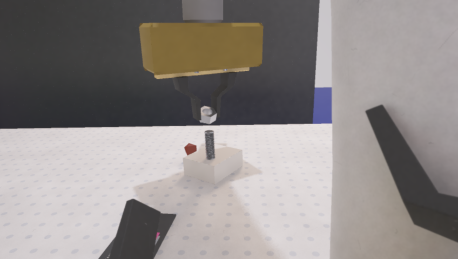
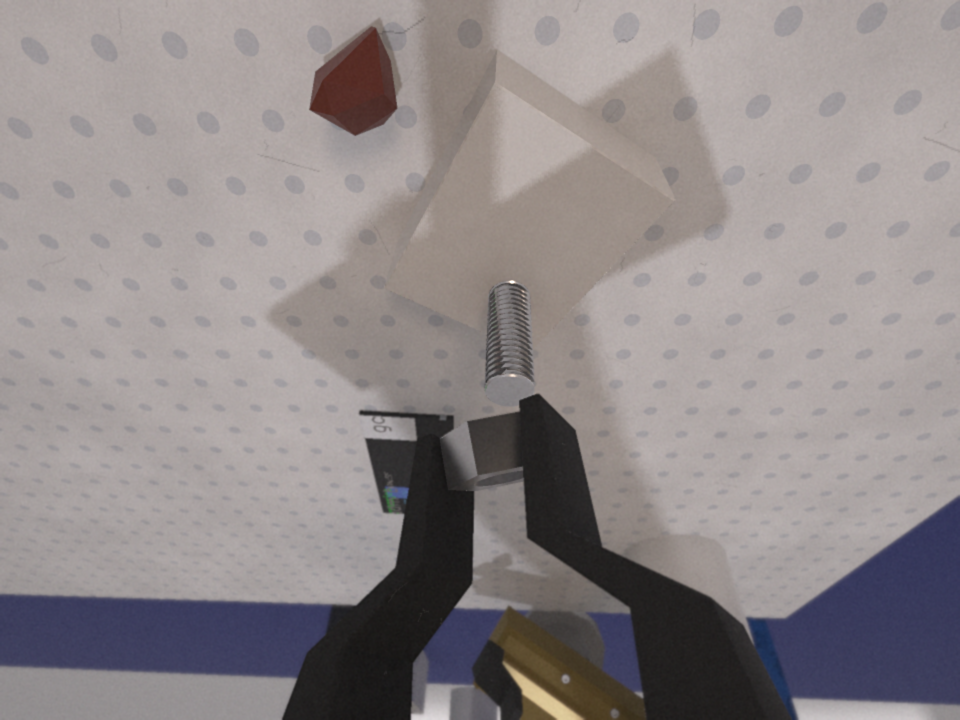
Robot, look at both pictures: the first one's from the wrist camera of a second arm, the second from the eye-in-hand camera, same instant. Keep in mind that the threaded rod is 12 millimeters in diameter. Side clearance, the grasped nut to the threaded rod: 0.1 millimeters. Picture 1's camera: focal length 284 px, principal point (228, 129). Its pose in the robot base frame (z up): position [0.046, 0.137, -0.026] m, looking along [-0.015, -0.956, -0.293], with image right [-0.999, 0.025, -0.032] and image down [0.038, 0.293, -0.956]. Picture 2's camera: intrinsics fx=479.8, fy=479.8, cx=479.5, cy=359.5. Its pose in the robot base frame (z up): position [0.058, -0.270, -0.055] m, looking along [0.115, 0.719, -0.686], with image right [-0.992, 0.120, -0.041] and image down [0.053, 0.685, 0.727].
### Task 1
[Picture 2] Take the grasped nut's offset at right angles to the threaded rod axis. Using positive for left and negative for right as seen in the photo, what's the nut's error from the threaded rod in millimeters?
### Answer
+3 mm

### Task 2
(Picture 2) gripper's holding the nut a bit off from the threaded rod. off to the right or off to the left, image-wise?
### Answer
to the left

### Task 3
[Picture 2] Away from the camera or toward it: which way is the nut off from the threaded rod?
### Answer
toward

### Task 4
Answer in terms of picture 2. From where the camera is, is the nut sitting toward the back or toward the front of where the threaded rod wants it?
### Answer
front

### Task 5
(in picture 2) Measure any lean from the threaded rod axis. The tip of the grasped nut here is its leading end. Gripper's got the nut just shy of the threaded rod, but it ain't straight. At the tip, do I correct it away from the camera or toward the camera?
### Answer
Away

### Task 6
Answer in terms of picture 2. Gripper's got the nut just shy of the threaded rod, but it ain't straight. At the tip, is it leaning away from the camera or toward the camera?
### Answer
Toward

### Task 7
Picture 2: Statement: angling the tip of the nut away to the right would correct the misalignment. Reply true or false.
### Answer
true

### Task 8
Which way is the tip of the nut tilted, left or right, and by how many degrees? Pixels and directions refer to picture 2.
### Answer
Left, 13 degrees
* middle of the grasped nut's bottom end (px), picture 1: (206, 118)
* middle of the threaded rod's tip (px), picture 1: (209, 131)
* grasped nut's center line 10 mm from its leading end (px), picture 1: (207, 111)
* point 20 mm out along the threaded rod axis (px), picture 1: (208, 114)
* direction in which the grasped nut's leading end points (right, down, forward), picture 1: [-0.17, 0.77, 0.62]
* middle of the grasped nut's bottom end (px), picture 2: (494, 427)
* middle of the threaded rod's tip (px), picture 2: (509, 392)
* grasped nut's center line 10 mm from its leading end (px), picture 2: (504, 477)
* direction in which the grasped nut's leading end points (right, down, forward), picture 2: [-0.19, -0.90, 0.38]
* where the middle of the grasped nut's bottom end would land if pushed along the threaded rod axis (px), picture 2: (495, 374)
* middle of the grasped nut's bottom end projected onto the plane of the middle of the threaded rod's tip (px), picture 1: (207, 129)

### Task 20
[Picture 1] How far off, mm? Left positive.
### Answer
2 mm

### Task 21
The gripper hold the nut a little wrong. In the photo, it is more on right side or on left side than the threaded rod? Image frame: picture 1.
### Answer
Left side
